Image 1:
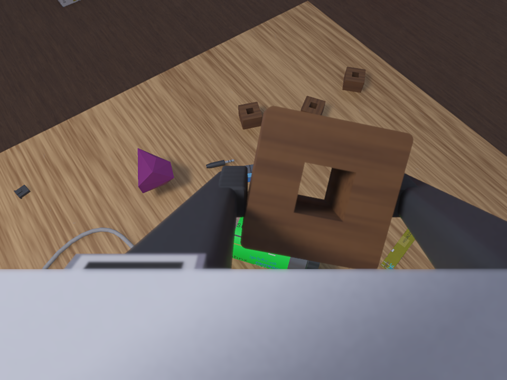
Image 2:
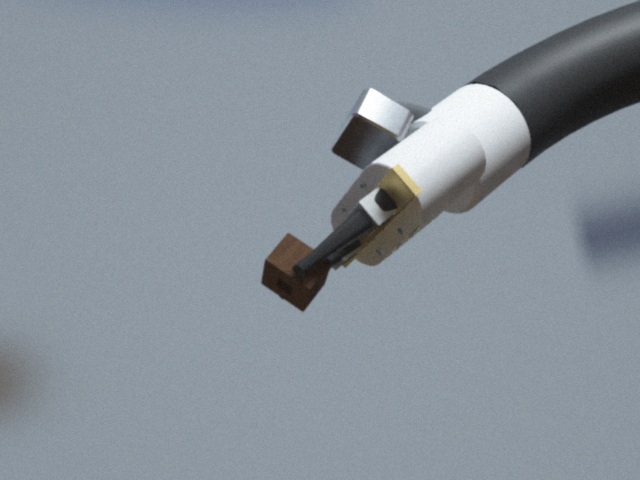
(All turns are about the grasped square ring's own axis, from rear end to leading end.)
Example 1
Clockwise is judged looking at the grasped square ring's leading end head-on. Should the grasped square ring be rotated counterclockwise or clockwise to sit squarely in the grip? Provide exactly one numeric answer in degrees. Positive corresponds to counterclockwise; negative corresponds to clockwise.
-11

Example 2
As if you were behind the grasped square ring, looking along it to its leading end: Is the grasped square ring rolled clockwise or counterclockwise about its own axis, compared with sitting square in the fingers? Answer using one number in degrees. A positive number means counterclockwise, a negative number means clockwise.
-11

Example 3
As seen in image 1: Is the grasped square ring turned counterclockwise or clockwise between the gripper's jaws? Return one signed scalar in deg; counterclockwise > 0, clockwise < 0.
-11

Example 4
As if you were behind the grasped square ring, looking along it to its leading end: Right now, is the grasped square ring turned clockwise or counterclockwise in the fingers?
Clockwise
